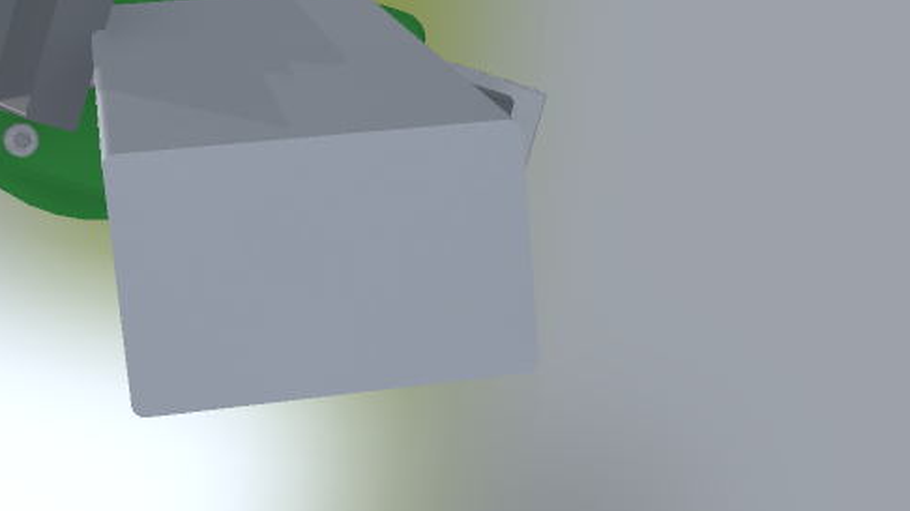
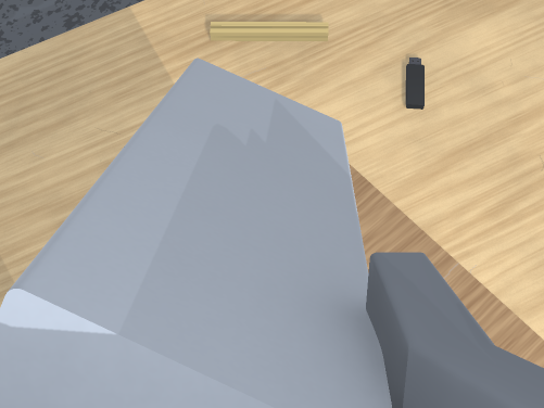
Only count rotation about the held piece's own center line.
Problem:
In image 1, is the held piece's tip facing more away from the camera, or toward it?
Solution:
toward
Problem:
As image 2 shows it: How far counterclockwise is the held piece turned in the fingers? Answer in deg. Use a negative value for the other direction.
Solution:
-23
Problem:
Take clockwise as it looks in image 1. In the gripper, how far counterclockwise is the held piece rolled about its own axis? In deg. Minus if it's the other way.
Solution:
23
